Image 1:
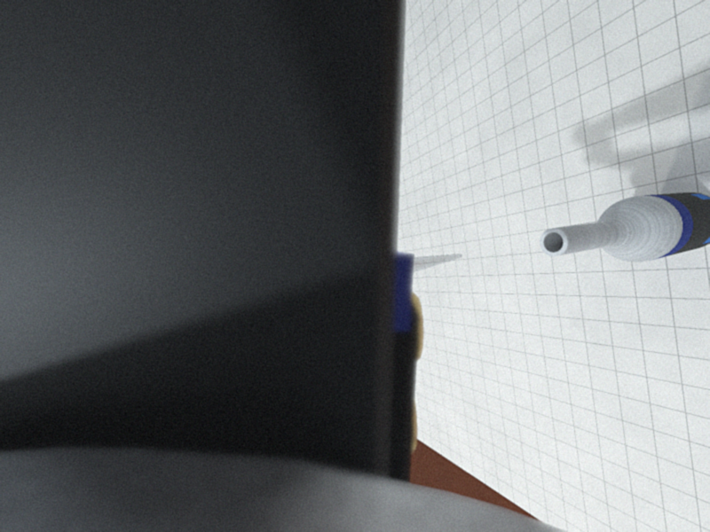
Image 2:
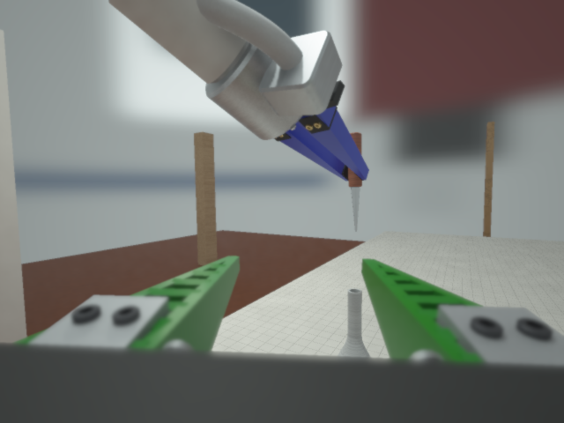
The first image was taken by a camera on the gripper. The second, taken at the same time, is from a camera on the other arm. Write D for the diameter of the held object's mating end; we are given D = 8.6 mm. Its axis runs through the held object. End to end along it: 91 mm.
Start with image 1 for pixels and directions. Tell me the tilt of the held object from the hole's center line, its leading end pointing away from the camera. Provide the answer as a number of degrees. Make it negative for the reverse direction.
-2

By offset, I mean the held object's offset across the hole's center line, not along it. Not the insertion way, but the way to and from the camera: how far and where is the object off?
2.0 mm too far from the camera

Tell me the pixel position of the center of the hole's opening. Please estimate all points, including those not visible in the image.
(553, 242)

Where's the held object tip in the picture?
(460, 255)

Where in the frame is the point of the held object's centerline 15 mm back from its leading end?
(430, 261)

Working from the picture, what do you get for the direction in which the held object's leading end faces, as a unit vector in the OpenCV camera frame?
[0.89, -0.16, 0.42]

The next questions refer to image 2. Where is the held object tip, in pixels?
(356, 231)

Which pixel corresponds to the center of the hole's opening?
(354, 290)

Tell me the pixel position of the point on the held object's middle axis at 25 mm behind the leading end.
(355, 205)

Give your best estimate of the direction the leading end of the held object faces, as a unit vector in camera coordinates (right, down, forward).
[0.02, 1.00, 0.03]

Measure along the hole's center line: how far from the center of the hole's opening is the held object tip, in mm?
56.0 mm

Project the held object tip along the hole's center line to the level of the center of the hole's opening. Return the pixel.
(355, 290)

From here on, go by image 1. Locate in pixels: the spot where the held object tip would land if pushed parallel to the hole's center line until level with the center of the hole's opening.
(548, 242)

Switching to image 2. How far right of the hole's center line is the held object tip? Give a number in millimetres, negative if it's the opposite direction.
1.0
